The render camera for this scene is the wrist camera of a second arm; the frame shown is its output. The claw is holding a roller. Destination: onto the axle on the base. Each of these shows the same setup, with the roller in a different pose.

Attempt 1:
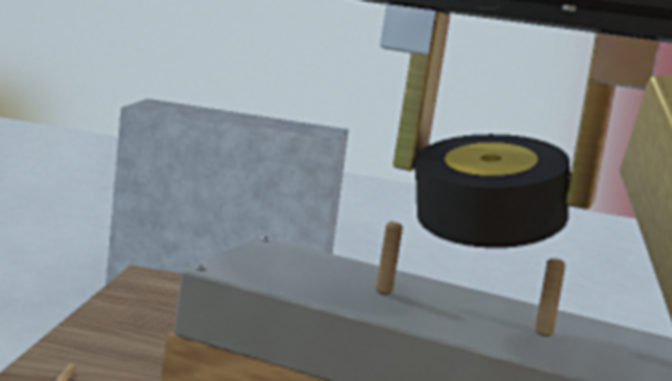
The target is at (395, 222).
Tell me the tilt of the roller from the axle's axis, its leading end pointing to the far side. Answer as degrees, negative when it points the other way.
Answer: 14

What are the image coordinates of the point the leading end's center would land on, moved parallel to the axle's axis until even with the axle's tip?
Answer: (486, 245)

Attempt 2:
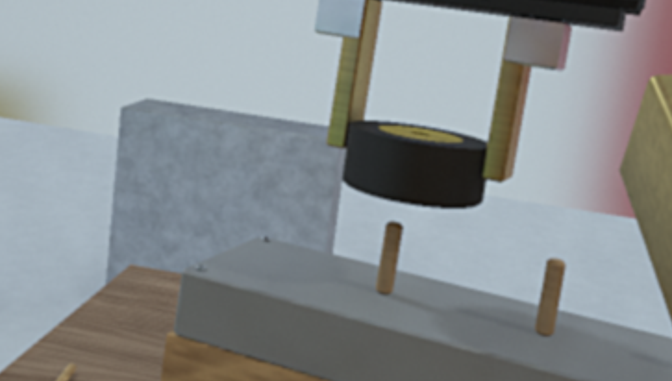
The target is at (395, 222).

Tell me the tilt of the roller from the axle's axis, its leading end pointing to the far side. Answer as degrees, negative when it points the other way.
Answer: 1

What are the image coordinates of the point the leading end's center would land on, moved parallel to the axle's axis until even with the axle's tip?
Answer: (406, 223)

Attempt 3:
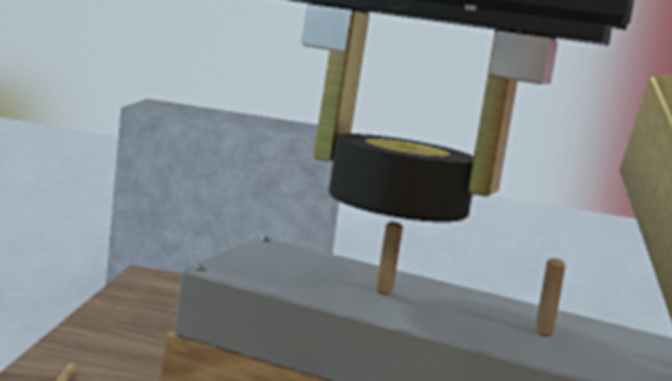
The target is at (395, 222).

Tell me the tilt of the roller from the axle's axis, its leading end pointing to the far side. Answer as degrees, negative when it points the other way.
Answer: 0

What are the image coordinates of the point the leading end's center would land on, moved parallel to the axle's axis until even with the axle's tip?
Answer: (395, 222)

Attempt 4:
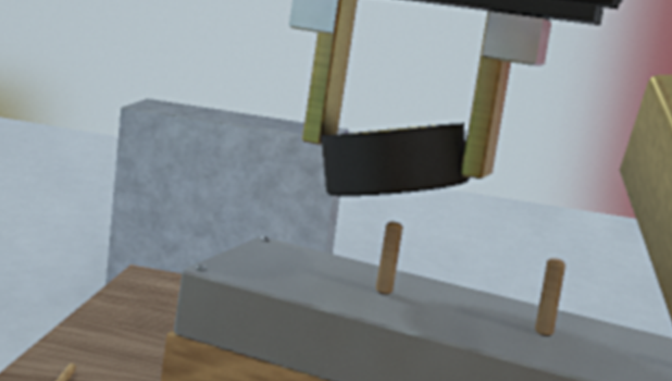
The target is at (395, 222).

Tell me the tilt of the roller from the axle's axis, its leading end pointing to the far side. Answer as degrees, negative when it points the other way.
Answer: -5

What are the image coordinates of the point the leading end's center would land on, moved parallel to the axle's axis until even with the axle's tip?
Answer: (391, 223)

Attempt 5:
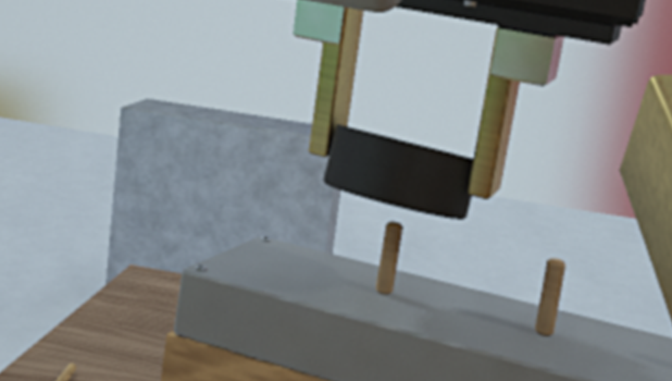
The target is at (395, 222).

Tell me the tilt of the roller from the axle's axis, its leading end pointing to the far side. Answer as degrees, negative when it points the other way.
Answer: -7

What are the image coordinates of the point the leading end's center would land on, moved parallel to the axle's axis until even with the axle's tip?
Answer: (389, 228)

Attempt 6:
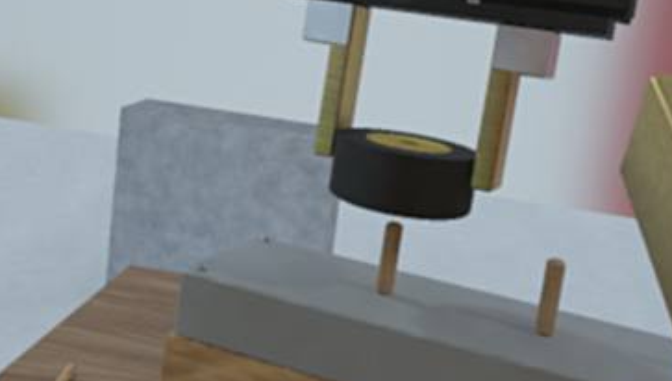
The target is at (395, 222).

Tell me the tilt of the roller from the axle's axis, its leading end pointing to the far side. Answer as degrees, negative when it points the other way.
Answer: 2

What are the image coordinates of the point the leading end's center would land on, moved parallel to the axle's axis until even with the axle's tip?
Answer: (395, 224)

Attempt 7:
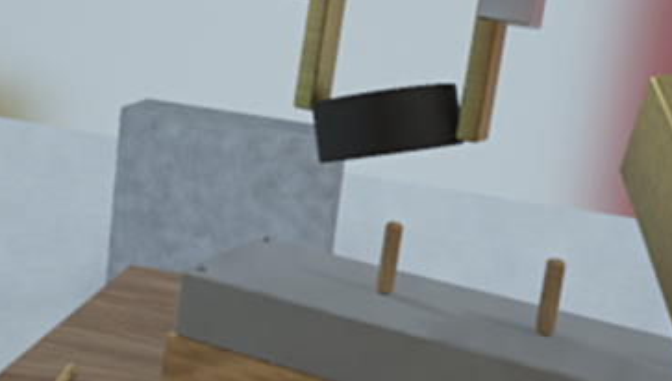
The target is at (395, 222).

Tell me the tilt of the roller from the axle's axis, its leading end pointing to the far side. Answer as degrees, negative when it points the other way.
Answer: -7

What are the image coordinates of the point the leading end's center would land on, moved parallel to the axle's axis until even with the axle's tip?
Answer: (380, 224)
